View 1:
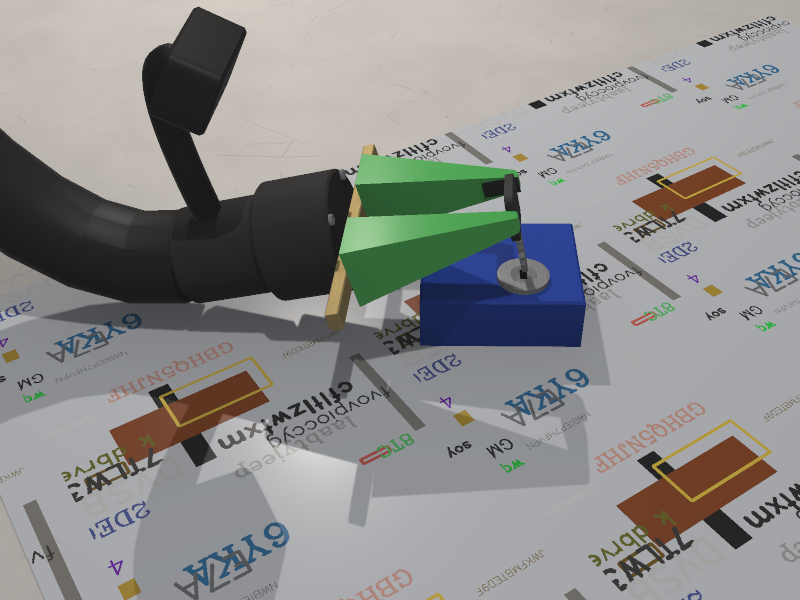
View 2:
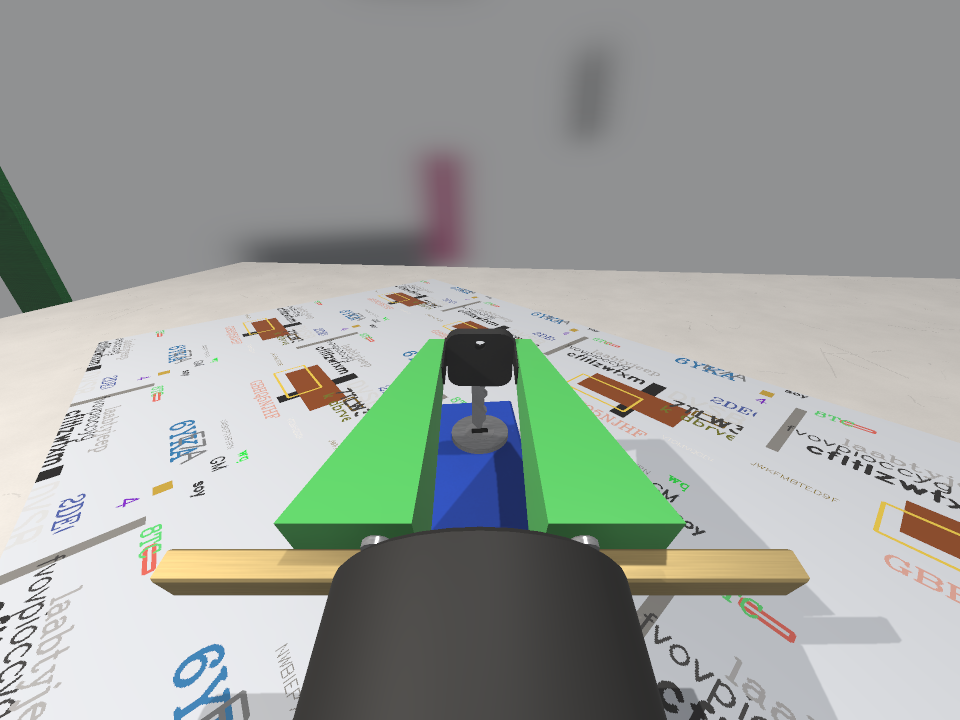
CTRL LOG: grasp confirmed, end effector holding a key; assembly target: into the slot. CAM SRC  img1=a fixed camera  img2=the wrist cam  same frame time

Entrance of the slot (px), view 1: [523, 274]
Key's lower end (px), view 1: [525, 270]
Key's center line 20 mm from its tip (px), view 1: [518, 236]
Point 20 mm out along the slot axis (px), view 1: [525, 238]
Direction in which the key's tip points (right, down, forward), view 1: [0.23, 0.74, 0.63]
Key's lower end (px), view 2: [479, 425]
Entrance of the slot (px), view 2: [479, 430]
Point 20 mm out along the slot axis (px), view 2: [478, 389]
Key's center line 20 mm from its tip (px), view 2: [479, 390]
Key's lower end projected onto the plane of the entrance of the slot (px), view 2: [479, 429]
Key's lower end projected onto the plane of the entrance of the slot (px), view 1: [524, 274]
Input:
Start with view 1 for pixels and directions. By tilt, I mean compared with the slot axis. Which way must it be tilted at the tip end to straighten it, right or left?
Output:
left
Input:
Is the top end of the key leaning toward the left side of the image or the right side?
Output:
Left side
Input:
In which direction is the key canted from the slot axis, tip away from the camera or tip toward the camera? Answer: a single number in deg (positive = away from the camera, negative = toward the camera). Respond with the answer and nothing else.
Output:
2
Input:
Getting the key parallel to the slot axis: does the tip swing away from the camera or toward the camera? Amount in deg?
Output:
Toward, 2°
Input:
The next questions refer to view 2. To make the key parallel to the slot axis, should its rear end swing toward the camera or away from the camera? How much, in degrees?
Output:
Away, 12°
